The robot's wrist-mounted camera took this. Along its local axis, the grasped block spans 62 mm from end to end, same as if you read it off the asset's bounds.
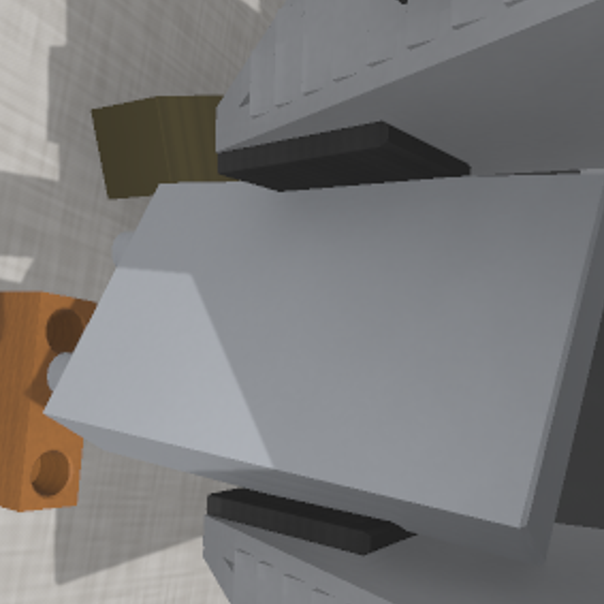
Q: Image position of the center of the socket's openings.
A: [59, 402]

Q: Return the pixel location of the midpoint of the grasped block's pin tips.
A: [93, 311]

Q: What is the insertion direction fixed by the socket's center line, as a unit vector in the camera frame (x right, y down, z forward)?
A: [-0.83, -0.07, 0.56]

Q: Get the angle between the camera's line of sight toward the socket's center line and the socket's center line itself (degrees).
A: 39

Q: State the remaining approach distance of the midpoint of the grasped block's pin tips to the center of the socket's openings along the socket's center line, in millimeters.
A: 3.0 mm

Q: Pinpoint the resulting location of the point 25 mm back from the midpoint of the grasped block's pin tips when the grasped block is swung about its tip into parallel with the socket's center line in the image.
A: [241, 315]

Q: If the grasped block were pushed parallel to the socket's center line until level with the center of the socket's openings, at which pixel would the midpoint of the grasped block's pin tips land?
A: [78, 310]

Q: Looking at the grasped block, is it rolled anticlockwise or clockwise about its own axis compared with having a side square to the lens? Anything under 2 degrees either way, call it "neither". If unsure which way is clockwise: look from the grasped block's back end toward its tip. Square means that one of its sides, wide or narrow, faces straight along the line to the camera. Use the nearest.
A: clockwise

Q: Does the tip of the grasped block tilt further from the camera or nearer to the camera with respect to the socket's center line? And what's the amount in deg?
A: 1 degree nearer

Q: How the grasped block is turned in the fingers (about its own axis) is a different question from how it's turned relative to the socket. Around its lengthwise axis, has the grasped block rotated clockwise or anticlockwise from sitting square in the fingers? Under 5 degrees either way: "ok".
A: clockwise

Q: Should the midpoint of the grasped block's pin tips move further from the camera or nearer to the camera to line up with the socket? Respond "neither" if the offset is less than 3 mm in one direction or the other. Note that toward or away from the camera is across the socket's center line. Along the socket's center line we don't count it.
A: neither

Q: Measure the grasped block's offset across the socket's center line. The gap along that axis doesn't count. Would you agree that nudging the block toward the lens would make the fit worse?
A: No

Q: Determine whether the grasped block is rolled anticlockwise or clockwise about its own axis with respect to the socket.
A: clockwise

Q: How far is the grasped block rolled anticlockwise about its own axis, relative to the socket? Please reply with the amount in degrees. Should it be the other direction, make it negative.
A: -24

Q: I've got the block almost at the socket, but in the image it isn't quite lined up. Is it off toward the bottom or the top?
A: top

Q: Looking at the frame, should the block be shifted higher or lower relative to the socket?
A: Lower

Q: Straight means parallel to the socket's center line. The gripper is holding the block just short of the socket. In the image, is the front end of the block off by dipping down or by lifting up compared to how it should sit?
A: up

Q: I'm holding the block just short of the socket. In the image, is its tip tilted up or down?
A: Up
